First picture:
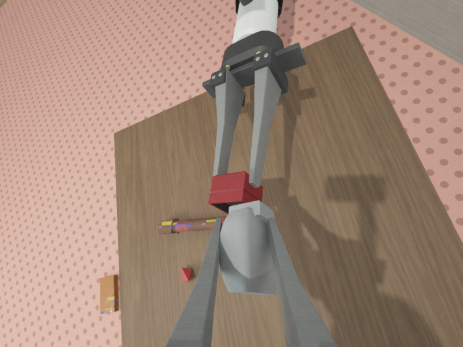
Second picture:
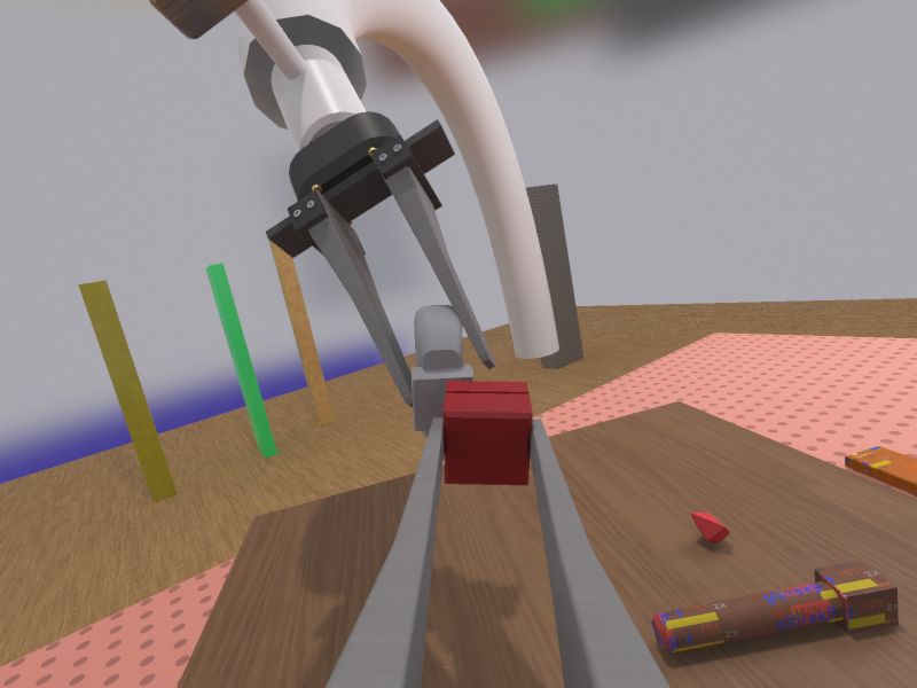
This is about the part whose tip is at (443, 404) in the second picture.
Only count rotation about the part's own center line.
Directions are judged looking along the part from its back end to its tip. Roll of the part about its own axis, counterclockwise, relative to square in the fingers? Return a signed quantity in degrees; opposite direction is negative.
30
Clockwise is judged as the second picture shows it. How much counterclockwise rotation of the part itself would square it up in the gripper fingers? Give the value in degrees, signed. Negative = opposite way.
30
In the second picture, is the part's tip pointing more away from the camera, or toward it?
toward
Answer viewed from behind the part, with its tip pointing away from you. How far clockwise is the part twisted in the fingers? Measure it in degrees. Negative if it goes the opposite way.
-30
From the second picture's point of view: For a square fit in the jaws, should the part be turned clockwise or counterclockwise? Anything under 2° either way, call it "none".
counterclockwise
